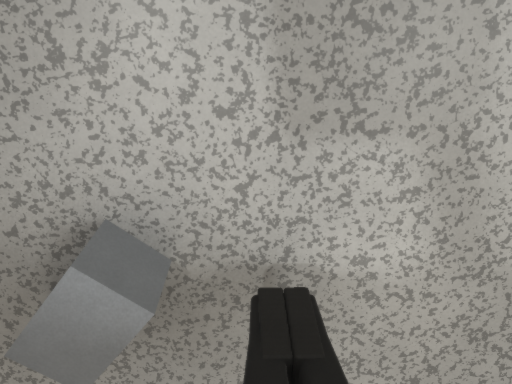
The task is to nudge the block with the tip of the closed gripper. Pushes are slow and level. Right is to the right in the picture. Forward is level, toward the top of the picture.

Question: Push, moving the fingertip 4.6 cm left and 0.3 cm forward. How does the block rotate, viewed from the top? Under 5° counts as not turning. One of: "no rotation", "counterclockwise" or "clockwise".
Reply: counterclockwise
